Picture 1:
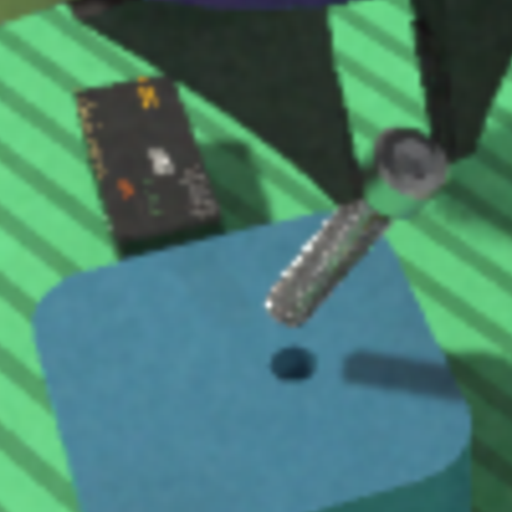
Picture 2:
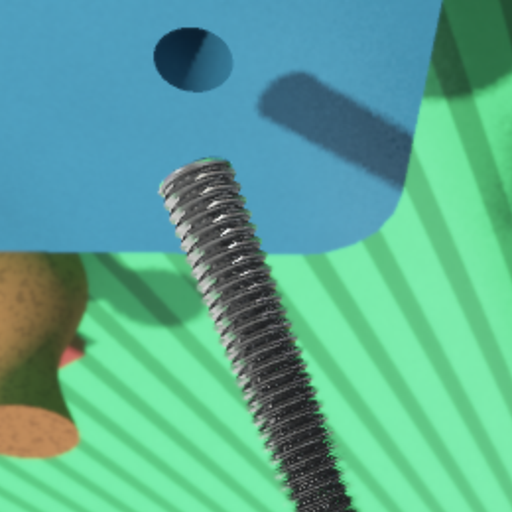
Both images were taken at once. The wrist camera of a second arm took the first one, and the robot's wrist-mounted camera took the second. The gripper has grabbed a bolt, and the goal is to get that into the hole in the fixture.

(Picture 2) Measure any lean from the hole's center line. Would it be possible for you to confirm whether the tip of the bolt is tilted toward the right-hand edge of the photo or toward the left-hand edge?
It is tilted toward the left-hand edge.

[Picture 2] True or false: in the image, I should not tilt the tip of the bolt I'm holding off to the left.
True

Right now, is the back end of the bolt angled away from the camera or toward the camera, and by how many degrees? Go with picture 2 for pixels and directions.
Away from the camera, 20.6 degrees

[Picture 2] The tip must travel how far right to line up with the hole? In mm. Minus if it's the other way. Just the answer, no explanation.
0.0
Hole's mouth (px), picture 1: (293, 364)
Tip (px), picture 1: (287, 307)
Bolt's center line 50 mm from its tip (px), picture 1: (413, 159)
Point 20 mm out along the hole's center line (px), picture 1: (284, 285)
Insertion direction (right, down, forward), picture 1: [-0.05, 0.65, 0.76]
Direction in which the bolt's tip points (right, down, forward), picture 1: [-0.50, 0.41, 0.76]
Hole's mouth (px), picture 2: (193, 60)
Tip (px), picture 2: (194, 175)
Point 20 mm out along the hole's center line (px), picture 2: (194, 218)
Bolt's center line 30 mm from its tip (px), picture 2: (305, 458)
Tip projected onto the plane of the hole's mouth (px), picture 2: (193, 61)
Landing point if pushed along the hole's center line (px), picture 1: (293, 364)
